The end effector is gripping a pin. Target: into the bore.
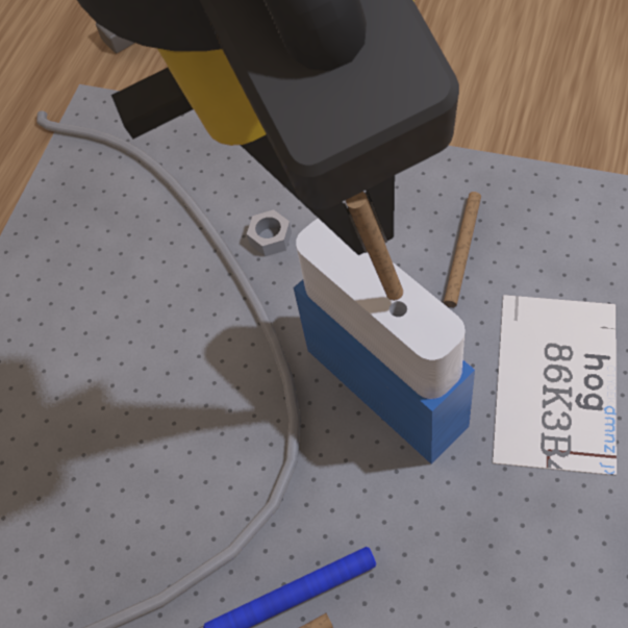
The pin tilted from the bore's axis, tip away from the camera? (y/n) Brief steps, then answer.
Tip at (394, 292)
50 mm back along its center line: (366, 224)
If it were straight, that would be at (390, 215)
The difference has a component of 6.4 px towards the camera
At about 2.57 px/mm, that's 6.4 / 2.57 = 2.5 mm
Its rear end leans asin(2.5 / 50) = 3° that way, so its tip points away from the camera
Final answer: yes

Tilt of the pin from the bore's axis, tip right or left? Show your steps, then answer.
Tip at (394, 292)
50 mm back along its center line: (366, 224)
If it were straight, that would be at (390, 215)
The difference has a component of 24.6 px left
At about 3.1 px/mm, that's 24.6 / 3.1 = 7.9 mm
Its rear end leans asin(7.9 / 50) = 9° that way, so its tip points right
Final answer: right

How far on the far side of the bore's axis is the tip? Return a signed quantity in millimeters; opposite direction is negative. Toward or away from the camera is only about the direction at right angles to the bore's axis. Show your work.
Tip at (394, 292), bore at (398, 309)
Gap along the axis ≈ 8.2 mm
Pushed straight in, it lands at (395, 303)
Its miss has a component of 5.8 px away from the camera
Scale that way ≈ 2.34 px/mm
Offset = 5.8 / 2.34 = 2.5 mm
Final answer: 2.5

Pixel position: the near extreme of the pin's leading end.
(395, 300)

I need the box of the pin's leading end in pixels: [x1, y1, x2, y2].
[385, 284, 403, 300]

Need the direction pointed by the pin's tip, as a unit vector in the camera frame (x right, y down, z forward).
[0.18, 0.45, 0.87]
